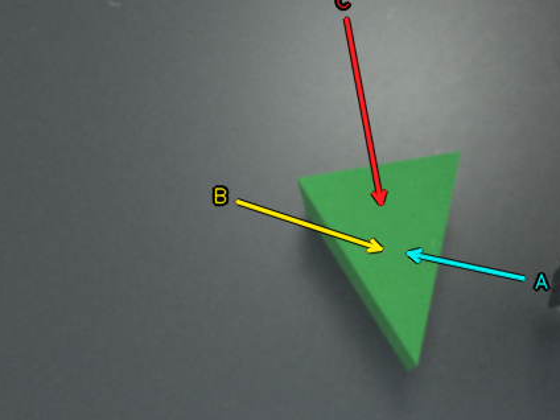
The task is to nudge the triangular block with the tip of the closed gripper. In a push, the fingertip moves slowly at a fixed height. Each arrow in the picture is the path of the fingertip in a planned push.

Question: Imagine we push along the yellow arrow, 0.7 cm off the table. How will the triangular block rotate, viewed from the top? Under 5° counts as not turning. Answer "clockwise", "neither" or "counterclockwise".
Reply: clockwise
